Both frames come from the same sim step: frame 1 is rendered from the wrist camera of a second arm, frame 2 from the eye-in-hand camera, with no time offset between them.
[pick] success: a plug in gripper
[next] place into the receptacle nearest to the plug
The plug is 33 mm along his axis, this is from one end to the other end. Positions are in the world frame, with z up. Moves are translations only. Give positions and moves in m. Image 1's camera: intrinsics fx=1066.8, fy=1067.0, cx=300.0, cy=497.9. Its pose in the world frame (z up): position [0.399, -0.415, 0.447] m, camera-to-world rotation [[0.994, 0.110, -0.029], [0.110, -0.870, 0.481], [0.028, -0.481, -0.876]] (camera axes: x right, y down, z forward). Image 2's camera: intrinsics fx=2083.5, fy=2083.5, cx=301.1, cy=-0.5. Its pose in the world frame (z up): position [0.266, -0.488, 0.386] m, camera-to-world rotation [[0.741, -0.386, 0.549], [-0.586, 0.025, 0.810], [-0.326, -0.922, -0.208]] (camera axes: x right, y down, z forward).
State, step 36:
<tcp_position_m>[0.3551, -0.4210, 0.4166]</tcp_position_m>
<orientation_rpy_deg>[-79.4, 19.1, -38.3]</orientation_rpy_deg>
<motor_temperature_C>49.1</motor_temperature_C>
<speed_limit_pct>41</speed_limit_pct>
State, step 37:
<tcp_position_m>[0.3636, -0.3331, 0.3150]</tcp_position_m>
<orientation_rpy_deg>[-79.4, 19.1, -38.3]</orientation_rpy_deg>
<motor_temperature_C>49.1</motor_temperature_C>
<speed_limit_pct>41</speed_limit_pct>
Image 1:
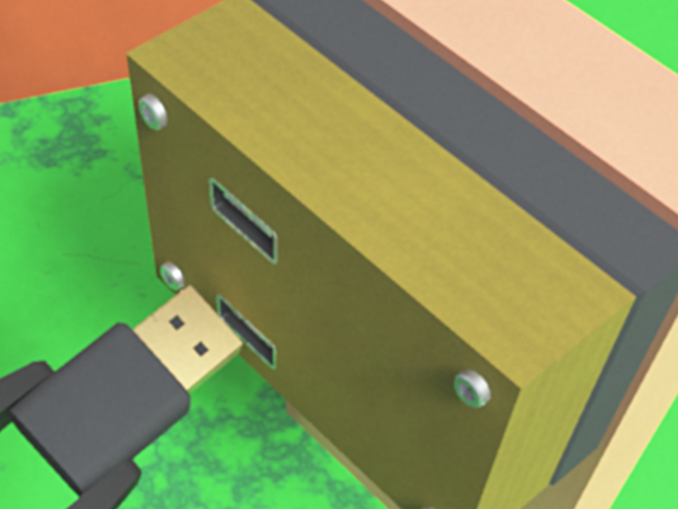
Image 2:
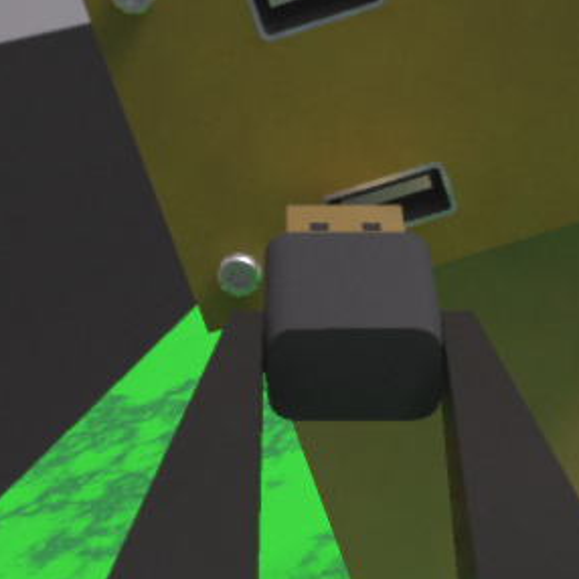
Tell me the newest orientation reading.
[-79.4, 19.1, -38.3]
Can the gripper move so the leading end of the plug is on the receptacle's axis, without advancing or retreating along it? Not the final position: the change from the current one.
[0.0037, -0.0033, 0.0000]
